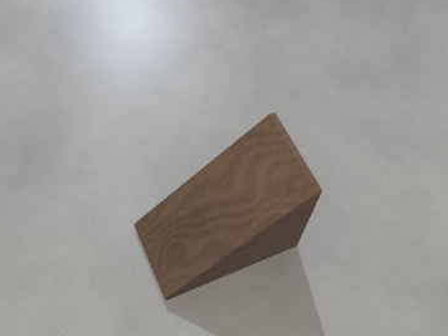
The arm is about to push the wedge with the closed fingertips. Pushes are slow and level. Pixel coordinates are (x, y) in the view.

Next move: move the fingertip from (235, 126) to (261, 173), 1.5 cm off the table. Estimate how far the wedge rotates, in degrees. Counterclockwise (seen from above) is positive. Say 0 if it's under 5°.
-19
